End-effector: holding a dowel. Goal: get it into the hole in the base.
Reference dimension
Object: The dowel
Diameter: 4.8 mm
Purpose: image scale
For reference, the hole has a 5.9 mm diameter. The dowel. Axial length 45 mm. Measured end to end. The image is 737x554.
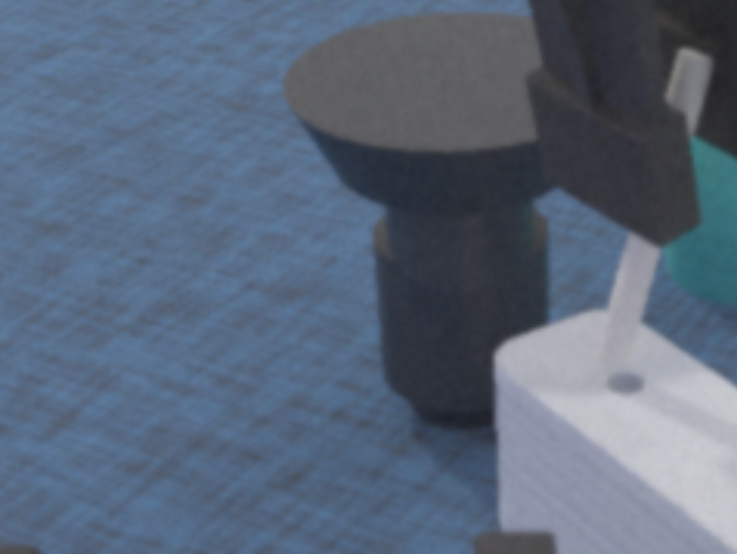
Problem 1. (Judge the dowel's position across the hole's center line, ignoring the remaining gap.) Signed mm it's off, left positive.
2.0 mm

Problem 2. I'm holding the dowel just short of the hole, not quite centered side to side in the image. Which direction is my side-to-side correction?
Rightward.

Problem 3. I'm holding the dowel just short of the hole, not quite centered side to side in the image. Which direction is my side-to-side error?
Leftward.

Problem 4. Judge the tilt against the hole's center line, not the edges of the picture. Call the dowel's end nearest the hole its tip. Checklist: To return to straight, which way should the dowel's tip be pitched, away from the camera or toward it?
The tip should be pitched 12° away from the camera.

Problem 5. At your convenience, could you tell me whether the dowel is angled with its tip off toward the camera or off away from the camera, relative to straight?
Toward

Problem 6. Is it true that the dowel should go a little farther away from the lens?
No

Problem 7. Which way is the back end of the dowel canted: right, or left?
It's canted right.

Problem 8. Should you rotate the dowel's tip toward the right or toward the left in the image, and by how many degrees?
Toward the right, 14°

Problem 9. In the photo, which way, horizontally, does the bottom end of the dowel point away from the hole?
Left
